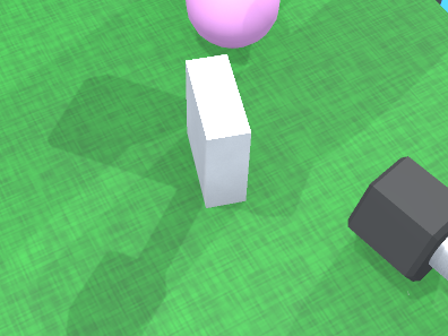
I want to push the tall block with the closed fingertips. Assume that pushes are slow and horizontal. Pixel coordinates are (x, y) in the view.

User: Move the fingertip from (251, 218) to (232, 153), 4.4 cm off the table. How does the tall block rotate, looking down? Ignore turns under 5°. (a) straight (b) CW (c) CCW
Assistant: a
